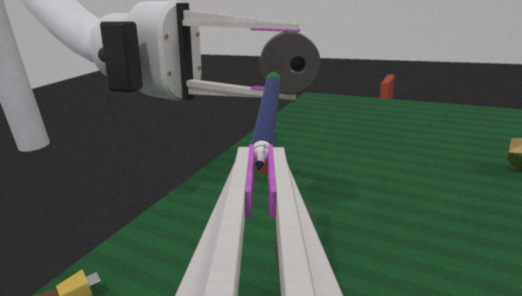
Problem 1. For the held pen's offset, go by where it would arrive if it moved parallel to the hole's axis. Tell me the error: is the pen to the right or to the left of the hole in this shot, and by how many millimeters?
To the left, 19.5 millimeters
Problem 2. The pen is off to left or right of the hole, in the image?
Left
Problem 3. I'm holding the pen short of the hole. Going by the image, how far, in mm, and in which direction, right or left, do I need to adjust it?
19.5 mm, right
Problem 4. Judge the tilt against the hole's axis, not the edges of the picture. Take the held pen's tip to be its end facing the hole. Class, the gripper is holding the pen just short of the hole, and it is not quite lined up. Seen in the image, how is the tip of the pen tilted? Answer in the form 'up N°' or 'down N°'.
up 4°
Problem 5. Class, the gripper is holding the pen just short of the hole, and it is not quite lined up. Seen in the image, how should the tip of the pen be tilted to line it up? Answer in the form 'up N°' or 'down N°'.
down 4°
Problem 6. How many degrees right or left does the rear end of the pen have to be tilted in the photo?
2° right.
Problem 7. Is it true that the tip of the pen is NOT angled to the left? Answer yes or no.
yes
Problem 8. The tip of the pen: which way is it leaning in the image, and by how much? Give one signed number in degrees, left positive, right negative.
-2°
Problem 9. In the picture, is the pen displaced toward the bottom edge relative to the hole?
Yes
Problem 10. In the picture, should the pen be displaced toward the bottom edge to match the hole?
No
